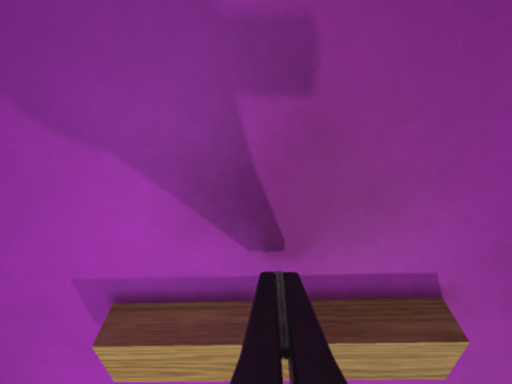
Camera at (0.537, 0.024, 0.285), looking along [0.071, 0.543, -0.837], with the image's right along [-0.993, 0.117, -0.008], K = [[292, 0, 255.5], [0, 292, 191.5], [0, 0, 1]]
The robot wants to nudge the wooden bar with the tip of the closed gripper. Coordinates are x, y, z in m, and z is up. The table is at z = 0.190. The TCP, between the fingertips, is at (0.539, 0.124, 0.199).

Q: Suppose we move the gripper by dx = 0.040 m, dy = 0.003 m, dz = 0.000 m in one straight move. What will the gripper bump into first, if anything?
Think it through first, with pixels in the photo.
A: Path of the gripper's tip: (278, 276) to (190, 287)
Height above the table: 0.009 m to 0.009 m
Nothing is in the way.
Answer: Nothing

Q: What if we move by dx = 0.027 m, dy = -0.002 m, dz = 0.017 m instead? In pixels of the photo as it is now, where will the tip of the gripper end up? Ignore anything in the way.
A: (210, 310)

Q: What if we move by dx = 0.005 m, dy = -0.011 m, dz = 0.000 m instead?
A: (265, 259)

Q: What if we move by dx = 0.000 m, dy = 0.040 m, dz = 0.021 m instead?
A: (288, 374)
